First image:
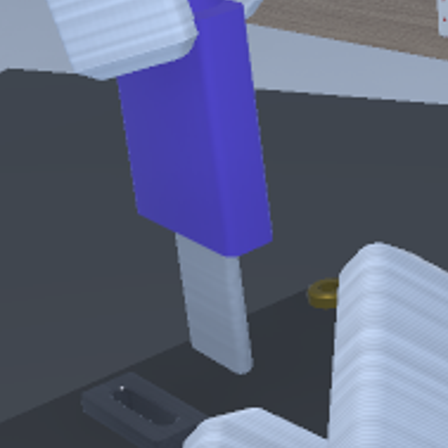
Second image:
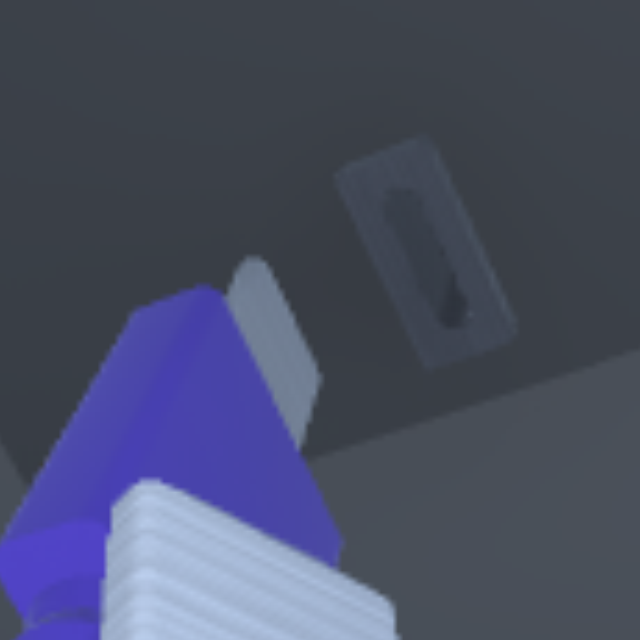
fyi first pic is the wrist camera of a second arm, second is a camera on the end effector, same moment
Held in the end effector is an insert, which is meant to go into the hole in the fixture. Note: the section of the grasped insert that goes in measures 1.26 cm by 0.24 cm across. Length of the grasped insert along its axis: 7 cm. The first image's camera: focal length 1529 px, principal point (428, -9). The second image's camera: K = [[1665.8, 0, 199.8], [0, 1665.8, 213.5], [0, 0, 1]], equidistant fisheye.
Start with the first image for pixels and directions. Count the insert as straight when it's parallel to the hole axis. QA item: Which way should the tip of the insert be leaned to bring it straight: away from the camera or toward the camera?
The tip should be leaned 2° toward the camera.
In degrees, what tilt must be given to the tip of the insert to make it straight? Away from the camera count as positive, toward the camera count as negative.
-2°
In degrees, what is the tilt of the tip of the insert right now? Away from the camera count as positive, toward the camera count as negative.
+2°
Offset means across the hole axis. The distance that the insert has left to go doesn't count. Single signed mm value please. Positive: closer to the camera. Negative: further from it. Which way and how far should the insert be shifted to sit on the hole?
7.0
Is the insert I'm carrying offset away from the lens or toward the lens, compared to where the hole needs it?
It's offset away from the lens.
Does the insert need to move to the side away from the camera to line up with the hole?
No
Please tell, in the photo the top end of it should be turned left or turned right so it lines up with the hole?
right
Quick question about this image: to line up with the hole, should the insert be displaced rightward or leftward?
It should be displaced leftward.
